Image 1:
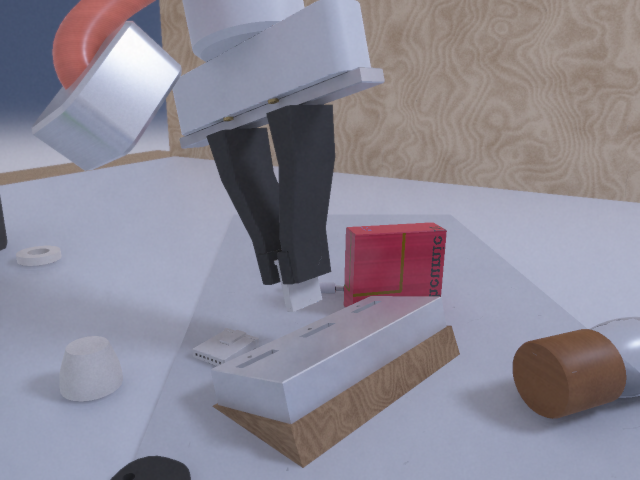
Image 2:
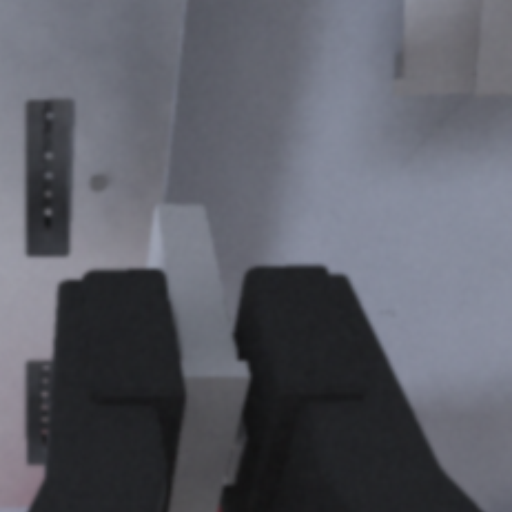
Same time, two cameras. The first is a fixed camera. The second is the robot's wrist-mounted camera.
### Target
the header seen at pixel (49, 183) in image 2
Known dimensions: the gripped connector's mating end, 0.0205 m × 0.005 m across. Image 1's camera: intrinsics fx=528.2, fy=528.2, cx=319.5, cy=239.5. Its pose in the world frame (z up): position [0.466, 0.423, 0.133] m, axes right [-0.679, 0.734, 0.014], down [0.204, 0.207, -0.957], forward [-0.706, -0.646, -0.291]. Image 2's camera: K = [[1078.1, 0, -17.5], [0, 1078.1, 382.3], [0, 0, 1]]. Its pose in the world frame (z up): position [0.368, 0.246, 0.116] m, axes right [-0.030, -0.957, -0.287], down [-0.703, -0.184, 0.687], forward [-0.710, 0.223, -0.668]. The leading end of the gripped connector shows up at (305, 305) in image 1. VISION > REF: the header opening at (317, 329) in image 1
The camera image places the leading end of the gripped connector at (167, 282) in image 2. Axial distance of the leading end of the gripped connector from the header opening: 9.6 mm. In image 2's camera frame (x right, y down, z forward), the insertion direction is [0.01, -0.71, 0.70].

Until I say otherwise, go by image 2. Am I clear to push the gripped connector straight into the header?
Not yet. Shift the gripped connector 11 mm left and 8 mm closer to the camera. Then slide it straight in.
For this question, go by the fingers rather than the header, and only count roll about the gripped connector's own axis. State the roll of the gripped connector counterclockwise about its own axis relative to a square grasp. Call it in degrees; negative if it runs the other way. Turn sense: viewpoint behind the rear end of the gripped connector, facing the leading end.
-2
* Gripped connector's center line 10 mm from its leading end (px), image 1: (301, 286)
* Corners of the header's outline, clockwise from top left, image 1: (298, 336), (328, 322), (336, 323), (306, 337)
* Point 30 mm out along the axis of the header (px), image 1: (305, 268)
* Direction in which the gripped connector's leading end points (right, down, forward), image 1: [0.20, 0.97, 0.12]
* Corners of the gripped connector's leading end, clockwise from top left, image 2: (155, 202), (204, 203), (178, 352), (134, 352)
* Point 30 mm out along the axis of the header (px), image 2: (60, 376)
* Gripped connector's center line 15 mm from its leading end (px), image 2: (183, 379)
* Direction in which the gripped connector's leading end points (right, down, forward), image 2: [0.02, -0.70, 0.71]
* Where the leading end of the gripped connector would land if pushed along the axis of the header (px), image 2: (158, 227)
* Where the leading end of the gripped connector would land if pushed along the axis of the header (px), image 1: (308, 324)
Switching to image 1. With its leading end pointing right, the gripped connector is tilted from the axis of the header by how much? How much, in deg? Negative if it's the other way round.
0
